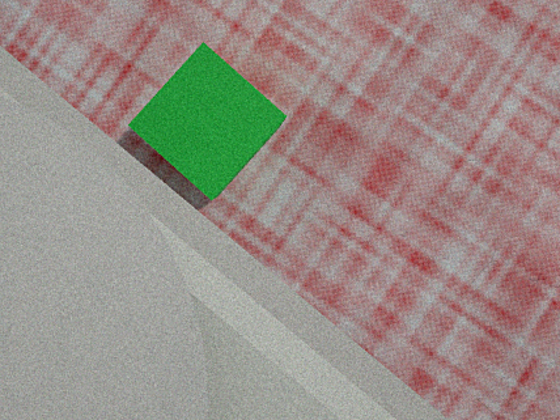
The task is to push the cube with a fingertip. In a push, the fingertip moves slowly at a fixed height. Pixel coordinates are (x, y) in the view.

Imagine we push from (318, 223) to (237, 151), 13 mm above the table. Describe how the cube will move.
It slides along with almost no turn.
